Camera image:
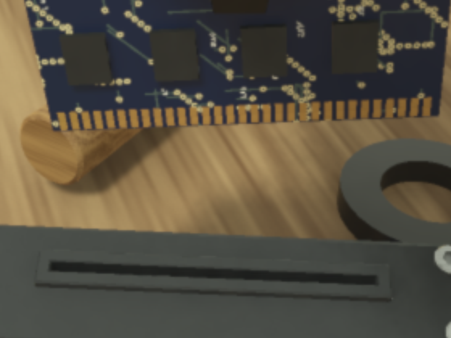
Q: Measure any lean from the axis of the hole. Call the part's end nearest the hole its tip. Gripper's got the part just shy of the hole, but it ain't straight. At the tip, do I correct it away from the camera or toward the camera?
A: Away

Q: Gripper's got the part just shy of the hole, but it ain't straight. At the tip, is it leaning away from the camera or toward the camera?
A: Toward

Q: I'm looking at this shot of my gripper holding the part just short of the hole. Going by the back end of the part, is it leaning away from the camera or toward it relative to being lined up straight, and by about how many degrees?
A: Away from the camera, 14°

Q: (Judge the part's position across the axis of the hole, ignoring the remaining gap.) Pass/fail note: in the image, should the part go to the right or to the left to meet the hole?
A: To the left

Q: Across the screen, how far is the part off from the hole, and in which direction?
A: 2.3 mm to the right

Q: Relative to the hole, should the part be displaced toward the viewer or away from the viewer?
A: Toward the viewer

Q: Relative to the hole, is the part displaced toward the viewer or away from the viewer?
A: Away from the viewer

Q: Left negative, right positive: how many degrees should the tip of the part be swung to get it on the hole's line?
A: -8°

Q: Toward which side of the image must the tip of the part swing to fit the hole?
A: Left
